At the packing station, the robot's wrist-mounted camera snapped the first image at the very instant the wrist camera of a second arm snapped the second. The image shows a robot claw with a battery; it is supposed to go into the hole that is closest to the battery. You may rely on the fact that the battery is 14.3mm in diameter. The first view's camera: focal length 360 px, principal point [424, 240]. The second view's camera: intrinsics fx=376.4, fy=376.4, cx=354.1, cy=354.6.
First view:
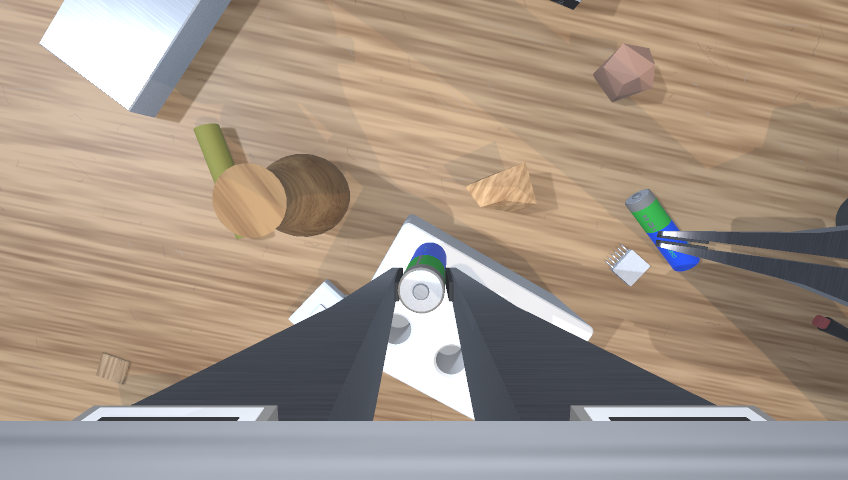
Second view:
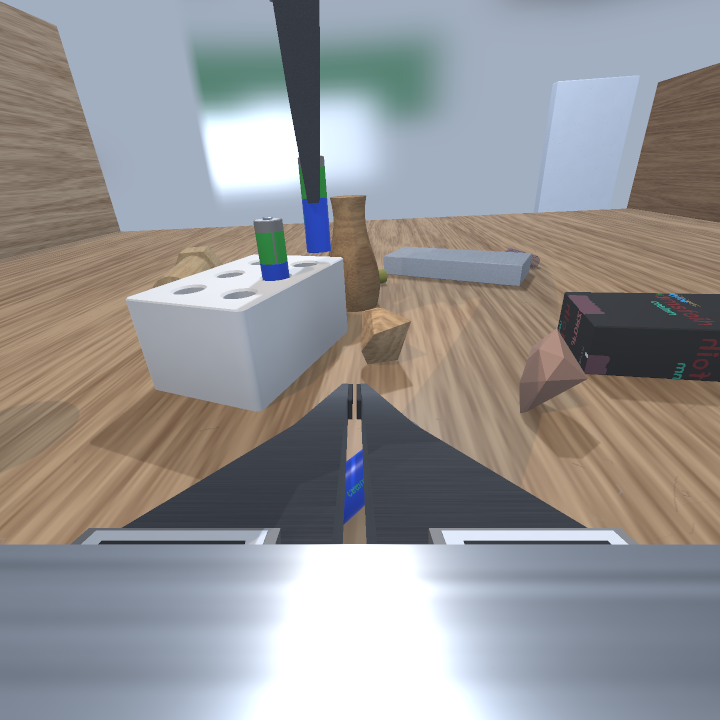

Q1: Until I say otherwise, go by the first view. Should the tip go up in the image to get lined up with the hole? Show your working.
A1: Tip at [430, 258], hole at [428, 275]
Gap along the axis ≈ 6.5 mm
Pushed straight in, it lands at [429, 255]
Its miss has a component of 19.9 px up in the image
Scale that way ≈ 2.14 px/mm
Offset = 19.9 / 2.14 = 9.3 mm
=> no
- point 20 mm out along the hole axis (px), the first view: [428, 287]
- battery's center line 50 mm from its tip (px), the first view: [421, 291]
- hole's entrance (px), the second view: [304, 263]
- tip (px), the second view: [319, 251]
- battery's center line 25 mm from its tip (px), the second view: [315, 206]
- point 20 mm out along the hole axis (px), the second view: [300, 228]
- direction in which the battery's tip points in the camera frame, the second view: [0.06, 0.93, 0.37]
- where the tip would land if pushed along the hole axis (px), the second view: [320, 262]
